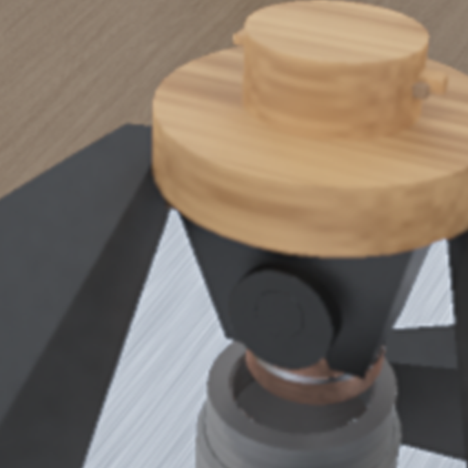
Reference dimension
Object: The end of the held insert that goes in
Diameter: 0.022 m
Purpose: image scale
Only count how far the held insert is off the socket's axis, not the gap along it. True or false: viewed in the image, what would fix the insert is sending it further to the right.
False
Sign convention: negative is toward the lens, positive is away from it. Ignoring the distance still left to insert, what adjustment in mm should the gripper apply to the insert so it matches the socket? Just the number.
-1.7
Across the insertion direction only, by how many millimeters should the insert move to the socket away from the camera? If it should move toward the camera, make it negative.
-1.7 mm
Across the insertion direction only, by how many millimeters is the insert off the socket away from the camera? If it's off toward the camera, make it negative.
+1.7 mm
